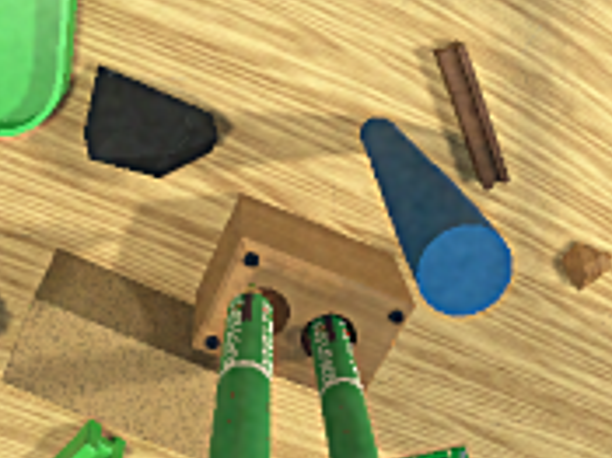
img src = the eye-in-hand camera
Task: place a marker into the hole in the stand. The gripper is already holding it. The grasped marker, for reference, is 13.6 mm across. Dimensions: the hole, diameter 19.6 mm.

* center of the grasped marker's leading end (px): [252, 284]
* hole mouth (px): [261, 313]
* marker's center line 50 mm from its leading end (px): [246, 362]
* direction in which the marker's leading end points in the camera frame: [0.05, -0.44, 0.90]
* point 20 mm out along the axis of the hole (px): [263, 343]
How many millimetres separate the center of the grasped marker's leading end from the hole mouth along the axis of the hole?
Can't tell exactly from this far: probably 0 to 14 mm. A closer look would help.
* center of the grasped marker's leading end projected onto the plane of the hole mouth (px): [251, 273]
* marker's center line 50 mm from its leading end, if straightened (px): [256, 367]
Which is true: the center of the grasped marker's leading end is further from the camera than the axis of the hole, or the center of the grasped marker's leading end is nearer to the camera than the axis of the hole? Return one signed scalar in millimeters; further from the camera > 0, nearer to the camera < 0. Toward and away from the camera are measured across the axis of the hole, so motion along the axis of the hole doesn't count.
-15.3
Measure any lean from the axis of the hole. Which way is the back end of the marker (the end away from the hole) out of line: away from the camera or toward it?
Toward it
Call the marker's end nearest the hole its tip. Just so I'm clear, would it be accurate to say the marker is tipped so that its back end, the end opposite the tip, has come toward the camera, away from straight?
Yes
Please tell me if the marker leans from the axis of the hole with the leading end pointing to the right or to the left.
right
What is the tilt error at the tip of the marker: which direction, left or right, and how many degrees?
Right, 3°
